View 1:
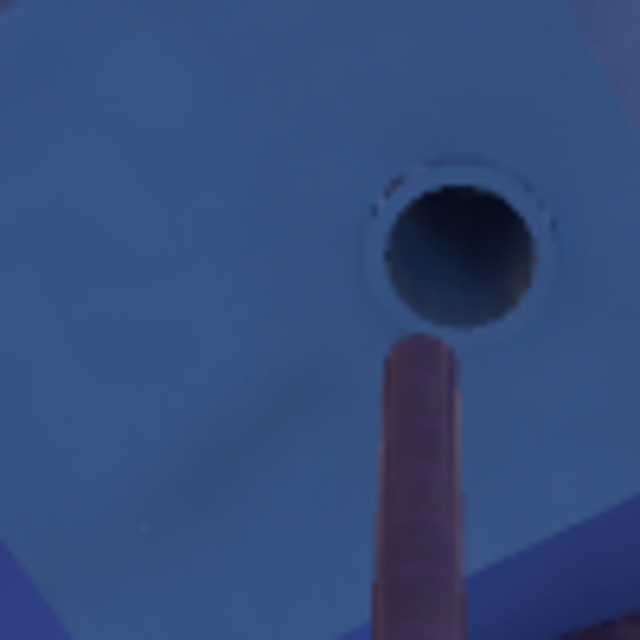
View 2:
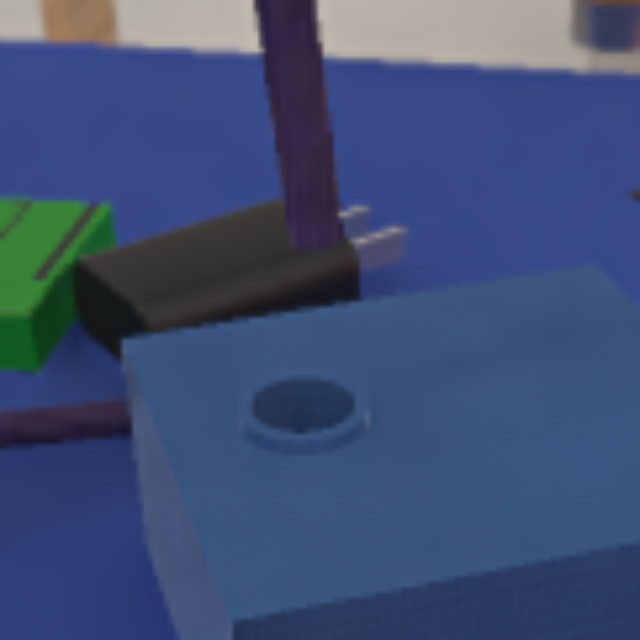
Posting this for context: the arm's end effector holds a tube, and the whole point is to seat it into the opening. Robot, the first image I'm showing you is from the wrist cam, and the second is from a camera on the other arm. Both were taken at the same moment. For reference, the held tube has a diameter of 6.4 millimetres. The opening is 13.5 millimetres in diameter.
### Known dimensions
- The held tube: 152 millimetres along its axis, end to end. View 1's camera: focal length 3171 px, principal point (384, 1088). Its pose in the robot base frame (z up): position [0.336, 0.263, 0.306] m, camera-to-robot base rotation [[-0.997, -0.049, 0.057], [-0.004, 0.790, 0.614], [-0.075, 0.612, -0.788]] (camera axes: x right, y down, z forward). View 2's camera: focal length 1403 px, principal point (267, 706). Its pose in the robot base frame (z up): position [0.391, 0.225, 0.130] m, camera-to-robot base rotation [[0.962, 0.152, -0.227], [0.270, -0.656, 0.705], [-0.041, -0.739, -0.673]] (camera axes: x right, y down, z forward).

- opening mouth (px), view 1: (460, 258)
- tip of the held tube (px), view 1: (420, 371)
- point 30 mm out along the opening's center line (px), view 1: (439, 407)
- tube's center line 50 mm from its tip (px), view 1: (419, 566)
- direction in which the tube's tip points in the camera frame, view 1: [0.01, -0.47, 0.88]
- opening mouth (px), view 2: (302, 404)
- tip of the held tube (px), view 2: (316, 236)
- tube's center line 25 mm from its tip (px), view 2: (287, 22)
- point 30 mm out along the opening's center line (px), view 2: (296, 170)
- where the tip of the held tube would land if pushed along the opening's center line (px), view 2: (319, 403)
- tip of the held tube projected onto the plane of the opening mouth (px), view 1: (437, 263)

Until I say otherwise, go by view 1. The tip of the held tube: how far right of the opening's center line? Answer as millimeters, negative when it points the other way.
-2.0

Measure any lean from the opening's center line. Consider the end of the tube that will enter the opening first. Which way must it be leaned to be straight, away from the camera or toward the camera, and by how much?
Toward the camera, 10°

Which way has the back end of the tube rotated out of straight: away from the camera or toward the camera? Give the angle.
Toward the camera, 10°

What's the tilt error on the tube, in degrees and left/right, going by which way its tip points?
2° left

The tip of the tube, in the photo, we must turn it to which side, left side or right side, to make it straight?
right

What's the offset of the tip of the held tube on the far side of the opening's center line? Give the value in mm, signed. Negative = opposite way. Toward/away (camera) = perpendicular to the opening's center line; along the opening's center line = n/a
+0.9

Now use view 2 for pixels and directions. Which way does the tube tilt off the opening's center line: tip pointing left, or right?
right

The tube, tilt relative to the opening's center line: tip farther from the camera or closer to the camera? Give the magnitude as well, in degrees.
farther, 9 degrees

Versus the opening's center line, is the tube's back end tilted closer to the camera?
yes
